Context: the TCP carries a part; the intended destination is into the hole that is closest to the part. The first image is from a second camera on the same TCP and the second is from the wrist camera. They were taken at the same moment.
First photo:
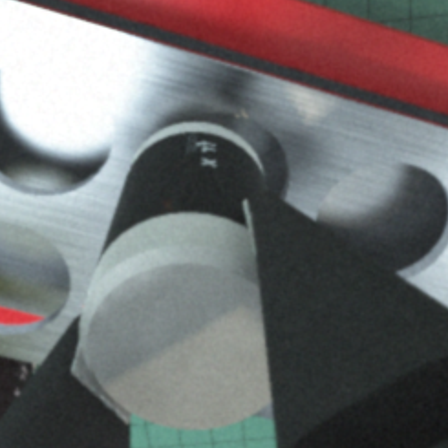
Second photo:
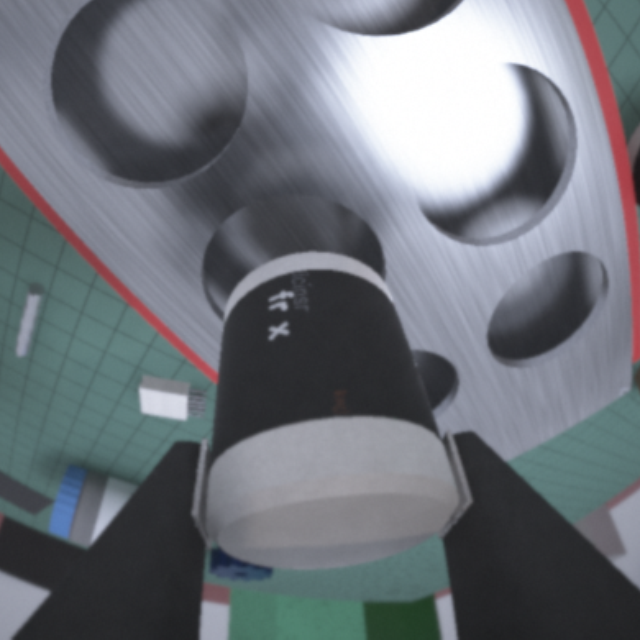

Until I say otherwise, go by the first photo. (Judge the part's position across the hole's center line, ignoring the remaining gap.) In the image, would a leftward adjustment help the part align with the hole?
No
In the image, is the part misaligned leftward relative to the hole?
Yes
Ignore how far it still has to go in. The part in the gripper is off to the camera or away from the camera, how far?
To the camera, 3.7 mm.
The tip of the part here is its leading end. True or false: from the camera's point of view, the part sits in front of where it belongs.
True
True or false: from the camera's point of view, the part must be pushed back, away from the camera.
True
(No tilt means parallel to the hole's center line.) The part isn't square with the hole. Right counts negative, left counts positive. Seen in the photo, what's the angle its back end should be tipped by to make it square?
-2°
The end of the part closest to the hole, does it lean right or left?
It leans right.
